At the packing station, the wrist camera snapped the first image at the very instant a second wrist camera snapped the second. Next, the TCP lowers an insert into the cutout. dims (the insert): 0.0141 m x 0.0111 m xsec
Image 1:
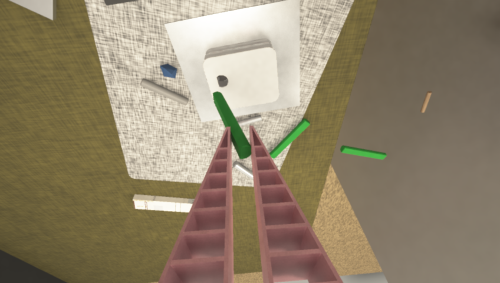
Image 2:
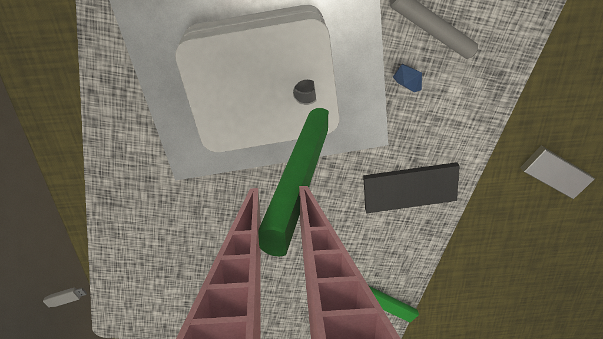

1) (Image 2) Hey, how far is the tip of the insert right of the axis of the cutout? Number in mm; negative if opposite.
4.6
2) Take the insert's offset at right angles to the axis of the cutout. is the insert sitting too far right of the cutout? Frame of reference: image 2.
yes
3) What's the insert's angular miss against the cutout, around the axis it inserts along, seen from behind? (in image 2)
8 degrees clockwise
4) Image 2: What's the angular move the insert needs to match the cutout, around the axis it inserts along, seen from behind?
8 degrees counterclockwise
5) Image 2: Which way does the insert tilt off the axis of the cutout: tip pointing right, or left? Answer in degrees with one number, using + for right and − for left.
16
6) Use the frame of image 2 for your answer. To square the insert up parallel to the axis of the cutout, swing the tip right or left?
Left
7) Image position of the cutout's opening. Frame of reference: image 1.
[221, 81]
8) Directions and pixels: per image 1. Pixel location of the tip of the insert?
[216, 97]
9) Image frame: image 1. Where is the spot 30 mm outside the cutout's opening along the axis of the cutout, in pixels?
[220, 93]
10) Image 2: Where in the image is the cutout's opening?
[306, 92]
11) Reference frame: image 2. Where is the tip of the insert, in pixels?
[320, 119]
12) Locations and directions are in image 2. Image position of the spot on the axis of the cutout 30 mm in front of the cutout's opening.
[311, 114]
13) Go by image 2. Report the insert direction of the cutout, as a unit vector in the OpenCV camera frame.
[-0.07, -0.54, 0.84]
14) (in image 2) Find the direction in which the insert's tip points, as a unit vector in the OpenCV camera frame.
[0.21, -0.55, 0.81]
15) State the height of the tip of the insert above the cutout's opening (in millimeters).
37.4 mm
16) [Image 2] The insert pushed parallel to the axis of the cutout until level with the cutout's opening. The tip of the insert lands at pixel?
[314, 91]
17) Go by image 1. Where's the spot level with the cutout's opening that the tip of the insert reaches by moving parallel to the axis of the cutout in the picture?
[218, 81]
